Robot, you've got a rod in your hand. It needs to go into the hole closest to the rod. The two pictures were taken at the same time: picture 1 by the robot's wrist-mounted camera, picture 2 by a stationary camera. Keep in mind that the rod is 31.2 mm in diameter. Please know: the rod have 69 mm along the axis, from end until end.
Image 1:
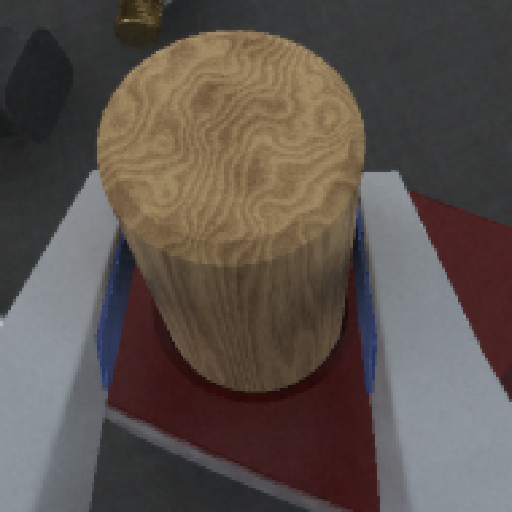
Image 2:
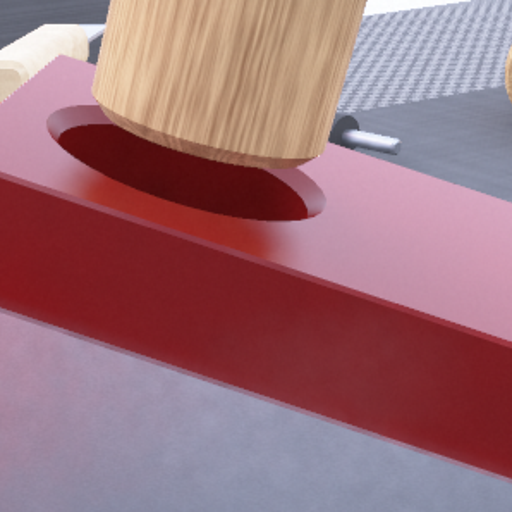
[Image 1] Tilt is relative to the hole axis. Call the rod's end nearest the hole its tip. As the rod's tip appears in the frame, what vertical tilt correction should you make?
Tip tilted up
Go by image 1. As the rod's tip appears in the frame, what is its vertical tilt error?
Tip tilted down
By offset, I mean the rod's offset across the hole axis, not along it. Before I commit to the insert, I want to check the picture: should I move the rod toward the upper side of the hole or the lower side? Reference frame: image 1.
Move it toward the upper side in the picture.
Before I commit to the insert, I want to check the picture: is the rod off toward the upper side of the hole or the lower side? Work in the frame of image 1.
It's off toward the lower side in the picture.
